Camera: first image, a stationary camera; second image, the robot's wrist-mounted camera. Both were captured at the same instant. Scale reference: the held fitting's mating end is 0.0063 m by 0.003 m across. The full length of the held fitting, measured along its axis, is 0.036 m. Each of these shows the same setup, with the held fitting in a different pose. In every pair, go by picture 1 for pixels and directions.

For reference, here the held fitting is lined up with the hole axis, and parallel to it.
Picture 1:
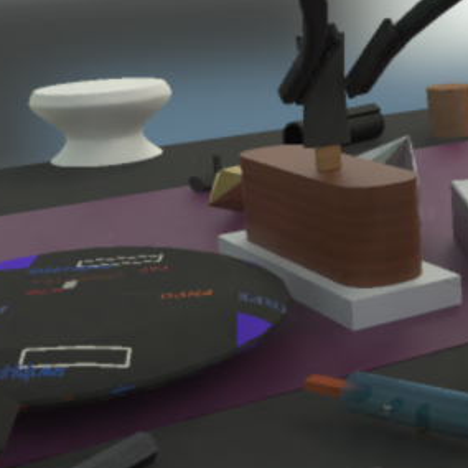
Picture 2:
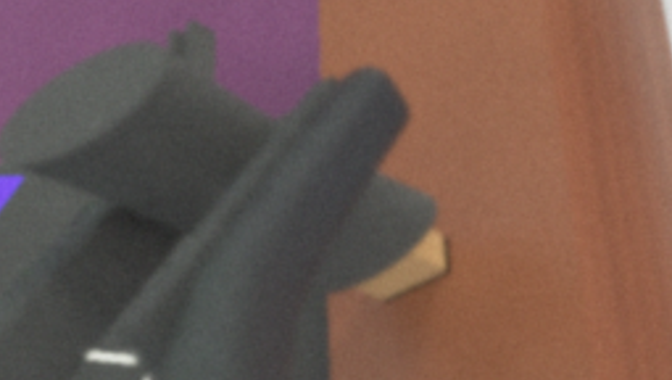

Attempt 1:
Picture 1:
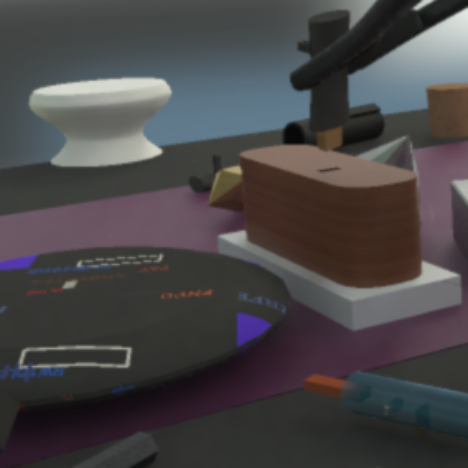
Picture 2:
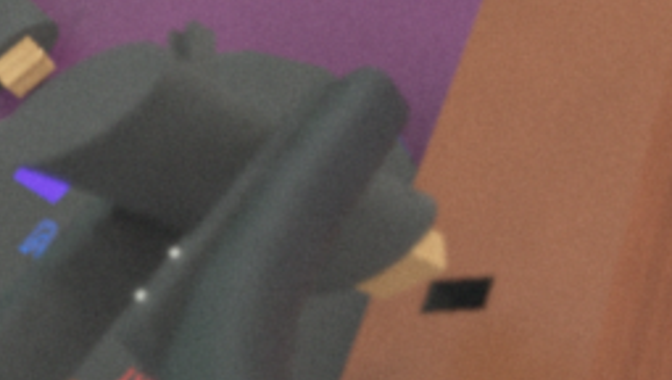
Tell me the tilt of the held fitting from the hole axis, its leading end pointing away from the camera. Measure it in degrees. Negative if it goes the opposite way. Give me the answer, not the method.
14
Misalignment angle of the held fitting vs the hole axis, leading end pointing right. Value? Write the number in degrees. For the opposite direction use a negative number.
-3
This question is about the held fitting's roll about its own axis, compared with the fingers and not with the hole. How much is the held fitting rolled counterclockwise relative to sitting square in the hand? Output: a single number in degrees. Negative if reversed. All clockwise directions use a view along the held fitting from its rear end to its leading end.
0

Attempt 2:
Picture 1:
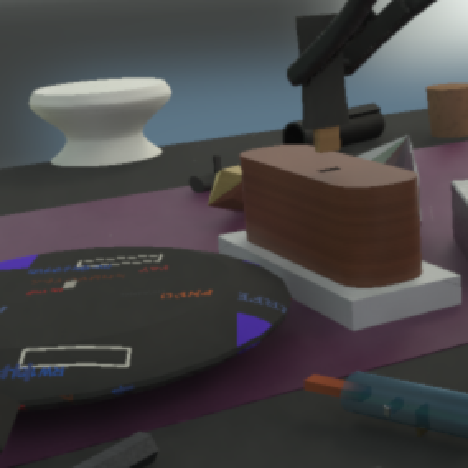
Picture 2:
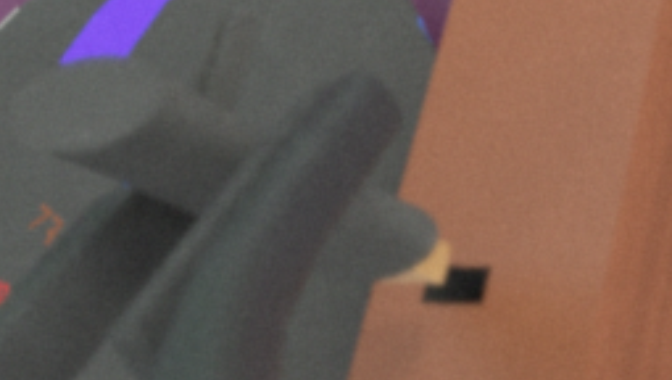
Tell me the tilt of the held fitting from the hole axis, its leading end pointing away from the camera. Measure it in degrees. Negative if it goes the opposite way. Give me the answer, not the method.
0
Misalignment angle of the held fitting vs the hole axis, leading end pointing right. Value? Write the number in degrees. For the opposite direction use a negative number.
0
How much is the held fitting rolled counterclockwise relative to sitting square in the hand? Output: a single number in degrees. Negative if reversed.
-23

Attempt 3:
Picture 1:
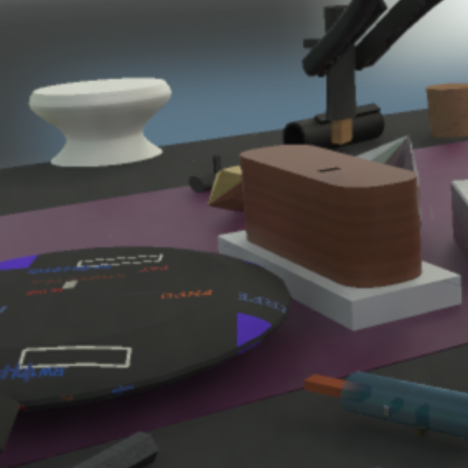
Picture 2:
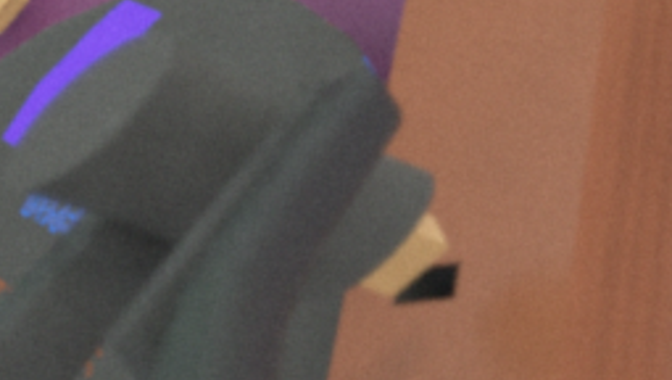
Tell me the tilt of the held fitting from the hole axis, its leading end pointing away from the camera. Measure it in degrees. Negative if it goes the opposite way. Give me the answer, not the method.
1
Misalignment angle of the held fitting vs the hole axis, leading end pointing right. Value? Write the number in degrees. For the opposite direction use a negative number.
-3
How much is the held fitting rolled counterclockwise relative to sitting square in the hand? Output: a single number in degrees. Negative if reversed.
19
